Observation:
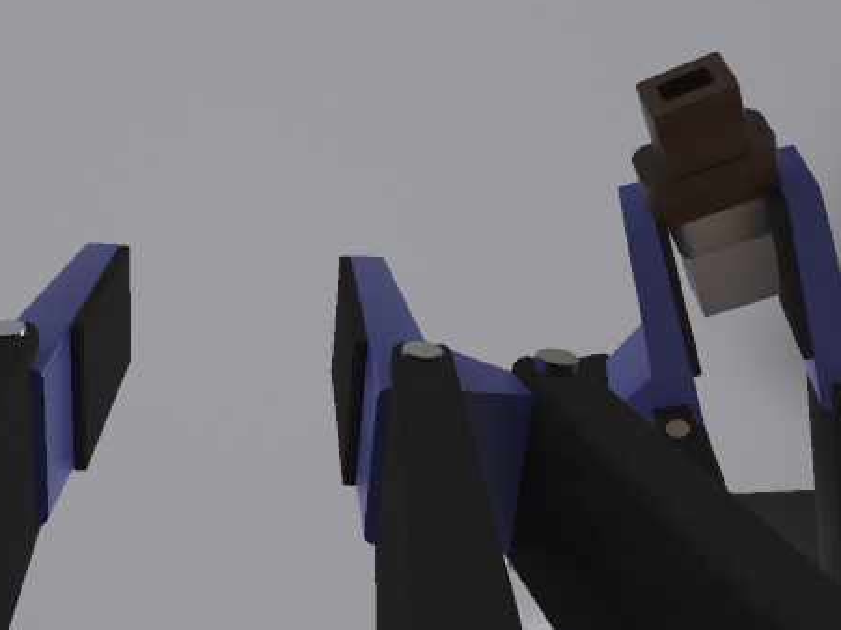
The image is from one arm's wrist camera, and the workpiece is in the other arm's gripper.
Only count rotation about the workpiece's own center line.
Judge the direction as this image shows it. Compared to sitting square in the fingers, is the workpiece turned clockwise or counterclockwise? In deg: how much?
counterclockwise, 8.1°
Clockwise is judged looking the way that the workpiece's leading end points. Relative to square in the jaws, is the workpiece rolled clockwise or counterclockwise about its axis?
clockwise
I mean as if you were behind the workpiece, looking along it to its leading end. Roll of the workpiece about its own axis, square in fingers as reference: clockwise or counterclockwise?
clockwise
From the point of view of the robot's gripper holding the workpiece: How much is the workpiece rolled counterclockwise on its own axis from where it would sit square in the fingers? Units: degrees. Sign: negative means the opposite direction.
-8.1
